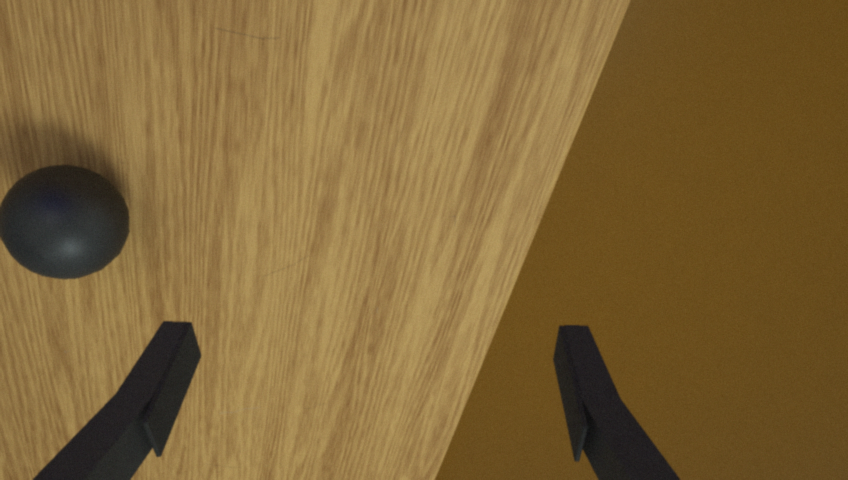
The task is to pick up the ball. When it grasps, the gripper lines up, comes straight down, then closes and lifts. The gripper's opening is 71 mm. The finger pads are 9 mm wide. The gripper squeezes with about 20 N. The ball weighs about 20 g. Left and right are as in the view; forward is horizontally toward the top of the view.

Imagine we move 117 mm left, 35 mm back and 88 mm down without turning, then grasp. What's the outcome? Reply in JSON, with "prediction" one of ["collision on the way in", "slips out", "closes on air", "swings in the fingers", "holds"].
{"prediction": "holds"}

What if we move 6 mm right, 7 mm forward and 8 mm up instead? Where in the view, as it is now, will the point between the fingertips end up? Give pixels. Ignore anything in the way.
(406, 347)

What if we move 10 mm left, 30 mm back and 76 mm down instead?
(365, 237)
